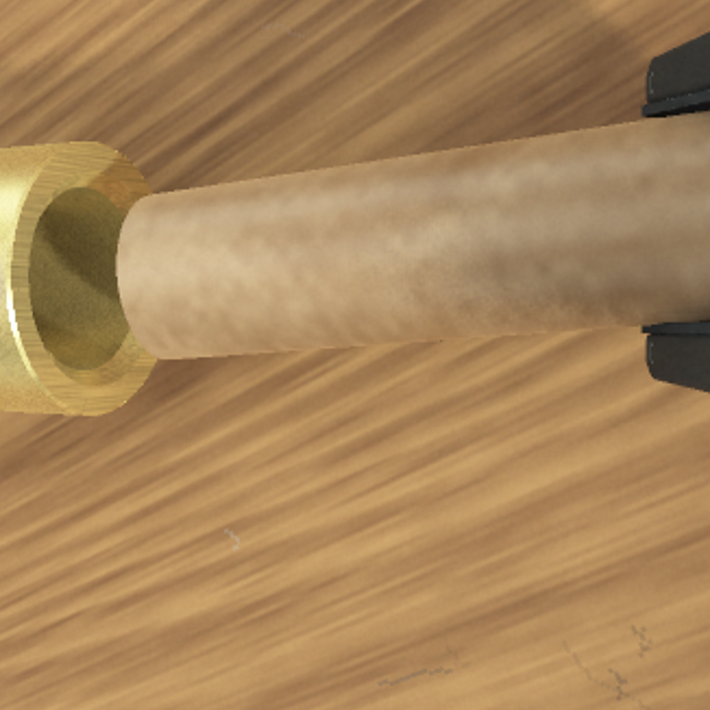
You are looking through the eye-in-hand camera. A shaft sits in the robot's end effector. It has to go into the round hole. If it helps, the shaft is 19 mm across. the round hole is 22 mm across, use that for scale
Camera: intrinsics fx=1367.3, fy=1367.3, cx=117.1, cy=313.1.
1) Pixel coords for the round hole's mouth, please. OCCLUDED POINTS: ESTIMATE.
(97, 278)

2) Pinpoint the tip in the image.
(162, 277)

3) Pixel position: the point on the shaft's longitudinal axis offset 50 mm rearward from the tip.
(611, 227)

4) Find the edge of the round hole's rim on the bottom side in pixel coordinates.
(99, 370)

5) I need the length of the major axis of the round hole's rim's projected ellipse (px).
184 px

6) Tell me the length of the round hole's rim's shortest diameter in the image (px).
110 px

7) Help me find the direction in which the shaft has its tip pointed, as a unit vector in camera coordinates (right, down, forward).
[-0.83, 0.08, 0.55]

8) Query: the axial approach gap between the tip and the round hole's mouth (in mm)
9 mm

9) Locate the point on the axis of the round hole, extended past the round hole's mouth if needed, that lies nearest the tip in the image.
(162, 277)

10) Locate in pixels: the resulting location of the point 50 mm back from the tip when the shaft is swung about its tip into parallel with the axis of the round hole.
(606, 268)

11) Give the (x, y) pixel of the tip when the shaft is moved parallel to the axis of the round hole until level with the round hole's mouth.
(97, 278)

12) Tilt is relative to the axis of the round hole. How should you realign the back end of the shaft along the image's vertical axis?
Tilt it down

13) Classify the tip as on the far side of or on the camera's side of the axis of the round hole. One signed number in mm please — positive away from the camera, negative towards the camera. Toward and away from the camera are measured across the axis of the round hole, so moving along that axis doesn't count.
0

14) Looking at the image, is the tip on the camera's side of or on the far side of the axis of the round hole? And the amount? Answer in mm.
0 mm

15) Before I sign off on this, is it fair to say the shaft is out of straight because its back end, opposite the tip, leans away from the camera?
Yes

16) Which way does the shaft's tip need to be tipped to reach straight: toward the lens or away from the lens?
Away from the lens, by 3°.
